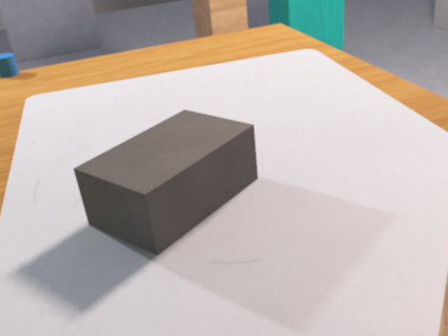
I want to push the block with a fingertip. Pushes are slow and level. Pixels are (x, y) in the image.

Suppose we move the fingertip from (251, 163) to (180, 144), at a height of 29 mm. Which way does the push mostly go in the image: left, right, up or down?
left

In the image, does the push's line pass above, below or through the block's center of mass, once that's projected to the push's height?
Above it

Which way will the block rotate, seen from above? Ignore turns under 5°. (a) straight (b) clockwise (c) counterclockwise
c
